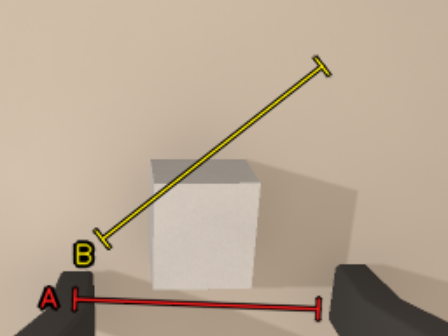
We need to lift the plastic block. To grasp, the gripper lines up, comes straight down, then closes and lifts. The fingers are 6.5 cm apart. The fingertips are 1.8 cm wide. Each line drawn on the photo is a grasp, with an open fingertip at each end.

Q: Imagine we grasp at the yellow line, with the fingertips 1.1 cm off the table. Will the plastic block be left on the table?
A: Yes.
